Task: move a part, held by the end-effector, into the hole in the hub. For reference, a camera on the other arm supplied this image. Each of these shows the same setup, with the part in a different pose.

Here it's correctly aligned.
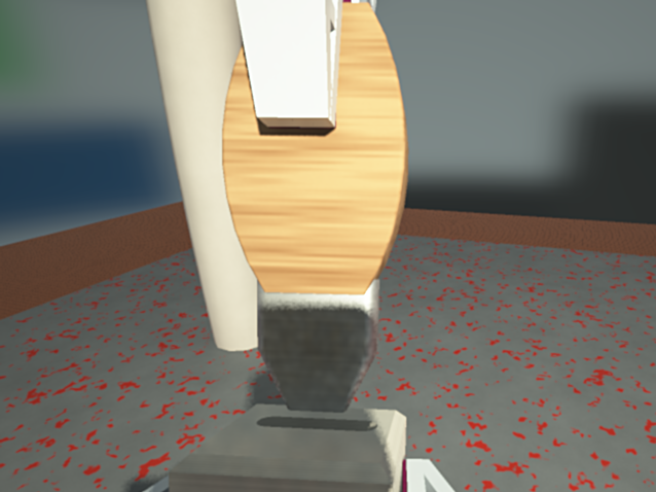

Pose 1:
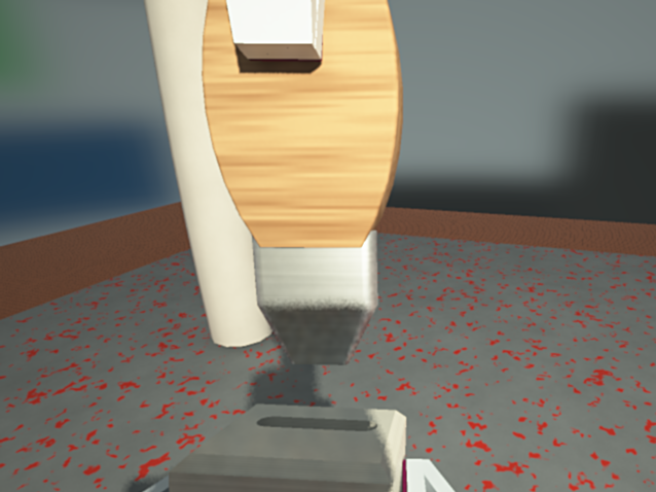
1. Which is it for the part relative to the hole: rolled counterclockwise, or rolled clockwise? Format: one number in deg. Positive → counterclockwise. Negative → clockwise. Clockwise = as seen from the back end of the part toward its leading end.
0

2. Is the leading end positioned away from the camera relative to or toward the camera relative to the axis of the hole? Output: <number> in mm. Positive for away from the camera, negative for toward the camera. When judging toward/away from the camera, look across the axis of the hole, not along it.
1.9

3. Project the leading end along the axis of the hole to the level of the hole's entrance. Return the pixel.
x=319, y=420

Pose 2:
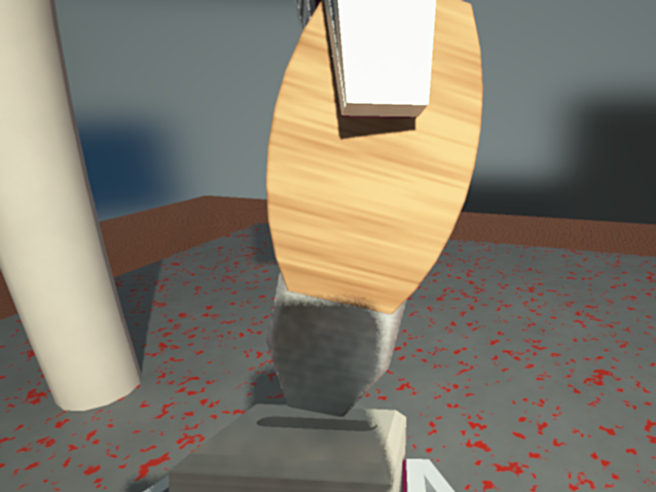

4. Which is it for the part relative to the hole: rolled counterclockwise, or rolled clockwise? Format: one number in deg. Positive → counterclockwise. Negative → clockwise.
9

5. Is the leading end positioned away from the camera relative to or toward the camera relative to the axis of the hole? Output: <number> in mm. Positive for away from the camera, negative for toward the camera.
0.2

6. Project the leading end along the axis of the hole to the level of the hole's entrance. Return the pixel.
x=316, y=423

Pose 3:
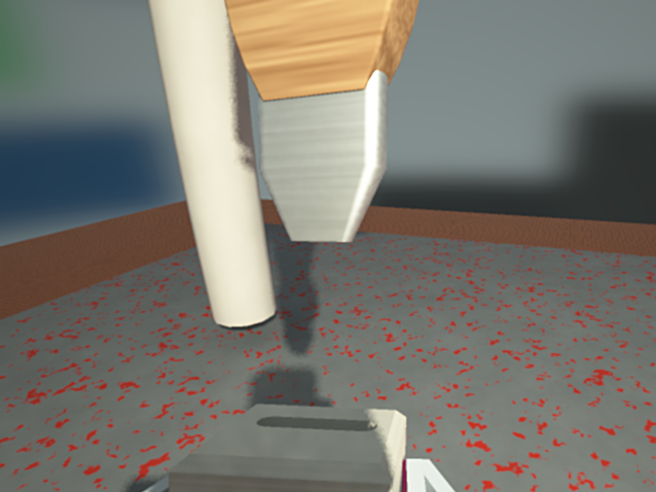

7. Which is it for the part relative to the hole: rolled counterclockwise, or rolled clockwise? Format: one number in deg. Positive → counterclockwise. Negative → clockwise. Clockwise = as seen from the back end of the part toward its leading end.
-17

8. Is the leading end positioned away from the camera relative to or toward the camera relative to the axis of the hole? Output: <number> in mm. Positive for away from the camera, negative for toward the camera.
-8.0

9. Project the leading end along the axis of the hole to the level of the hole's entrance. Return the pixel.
x=319, y=438

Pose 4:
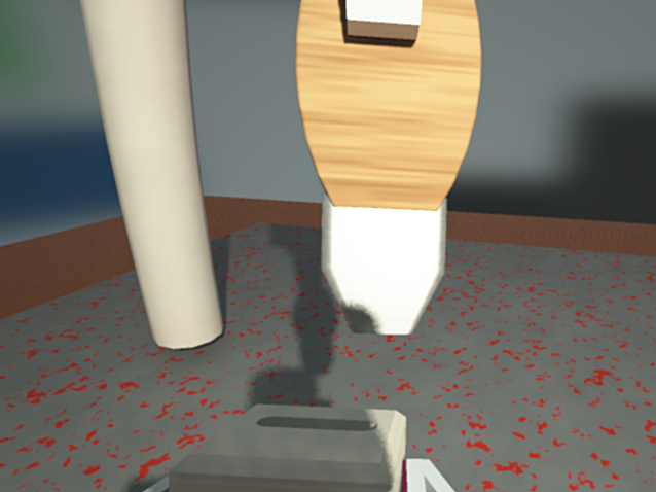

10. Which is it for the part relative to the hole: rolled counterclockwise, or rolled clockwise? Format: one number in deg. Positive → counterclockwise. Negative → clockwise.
9

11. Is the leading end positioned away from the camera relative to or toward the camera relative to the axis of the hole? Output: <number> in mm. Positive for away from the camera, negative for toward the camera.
-2.8

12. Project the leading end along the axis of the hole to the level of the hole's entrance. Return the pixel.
x=379, y=426

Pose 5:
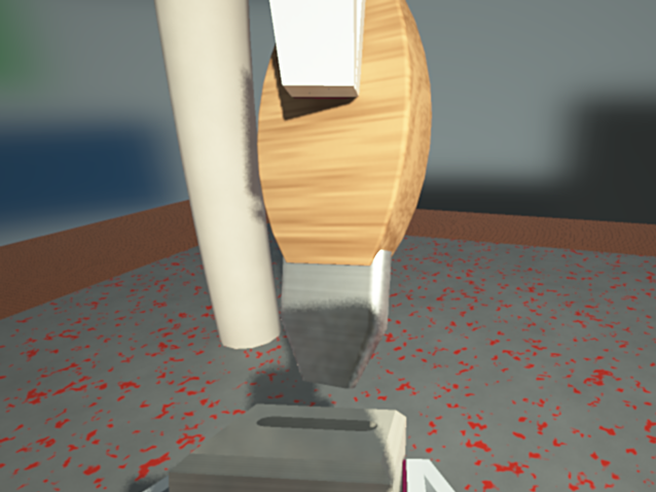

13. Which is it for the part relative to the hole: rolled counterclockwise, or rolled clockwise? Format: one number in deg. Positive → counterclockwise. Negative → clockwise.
-22

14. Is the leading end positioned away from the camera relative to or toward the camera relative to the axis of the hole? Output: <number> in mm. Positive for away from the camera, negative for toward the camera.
-1.0

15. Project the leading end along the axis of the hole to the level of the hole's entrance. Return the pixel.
x=328, y=424

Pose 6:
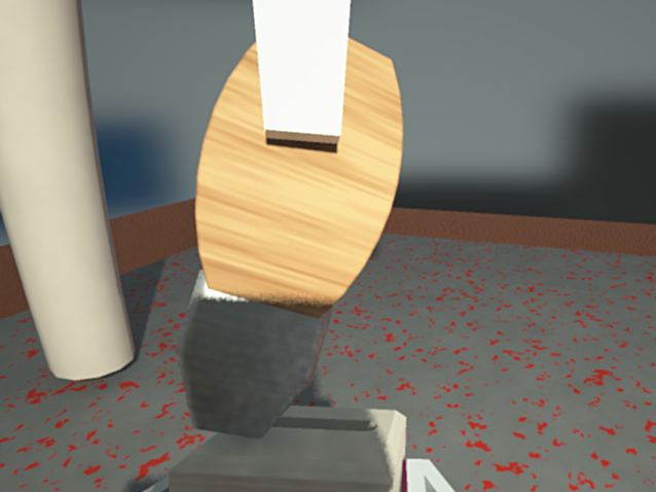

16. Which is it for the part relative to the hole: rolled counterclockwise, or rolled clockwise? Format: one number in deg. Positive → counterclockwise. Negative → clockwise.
24

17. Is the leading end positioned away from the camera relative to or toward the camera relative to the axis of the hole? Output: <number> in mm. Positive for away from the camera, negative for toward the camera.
-5.6

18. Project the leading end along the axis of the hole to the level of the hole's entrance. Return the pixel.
x=228, y=441

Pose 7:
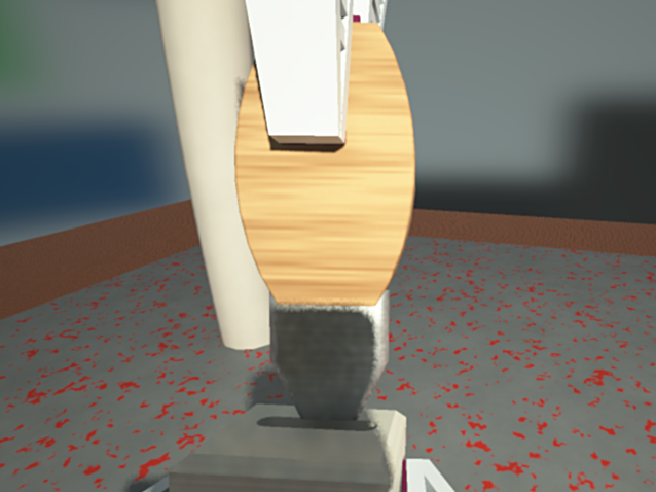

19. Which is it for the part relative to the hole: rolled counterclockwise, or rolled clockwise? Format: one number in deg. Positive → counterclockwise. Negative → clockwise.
2

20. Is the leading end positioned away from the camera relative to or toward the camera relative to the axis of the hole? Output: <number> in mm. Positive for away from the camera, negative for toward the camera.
1.4

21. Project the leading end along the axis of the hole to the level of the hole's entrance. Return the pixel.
x=329, y=420
